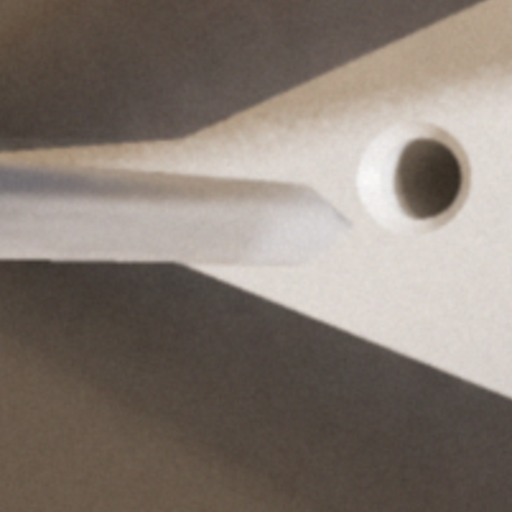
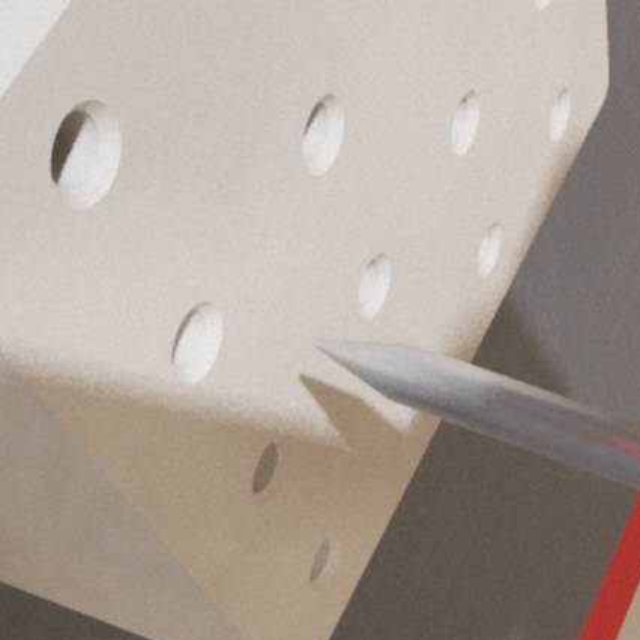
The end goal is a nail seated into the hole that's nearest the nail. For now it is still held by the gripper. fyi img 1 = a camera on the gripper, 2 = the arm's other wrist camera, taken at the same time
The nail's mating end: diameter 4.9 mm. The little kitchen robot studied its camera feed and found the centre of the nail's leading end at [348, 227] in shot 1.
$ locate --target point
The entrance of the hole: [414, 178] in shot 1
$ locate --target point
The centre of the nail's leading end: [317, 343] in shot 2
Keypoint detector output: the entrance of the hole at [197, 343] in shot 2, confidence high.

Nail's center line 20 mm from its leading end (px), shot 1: [180, 218]
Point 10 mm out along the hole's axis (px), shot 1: [345, 171]
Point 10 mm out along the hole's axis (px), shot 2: [307, 382]
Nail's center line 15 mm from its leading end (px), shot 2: [487, 402]
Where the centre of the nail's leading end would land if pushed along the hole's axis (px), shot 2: [213, 307]
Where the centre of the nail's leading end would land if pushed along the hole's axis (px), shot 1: [413, 230]
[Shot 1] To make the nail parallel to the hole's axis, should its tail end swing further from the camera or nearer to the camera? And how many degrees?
1° nearer
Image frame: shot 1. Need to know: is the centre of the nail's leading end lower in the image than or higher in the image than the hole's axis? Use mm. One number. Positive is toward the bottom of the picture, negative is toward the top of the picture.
3.3
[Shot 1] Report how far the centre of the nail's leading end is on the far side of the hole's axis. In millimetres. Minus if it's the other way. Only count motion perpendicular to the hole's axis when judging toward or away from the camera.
-0.3
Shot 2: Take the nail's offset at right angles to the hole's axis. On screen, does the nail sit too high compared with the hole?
Yes
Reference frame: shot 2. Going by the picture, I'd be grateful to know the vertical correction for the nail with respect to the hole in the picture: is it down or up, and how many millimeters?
Down, 3.3 mm
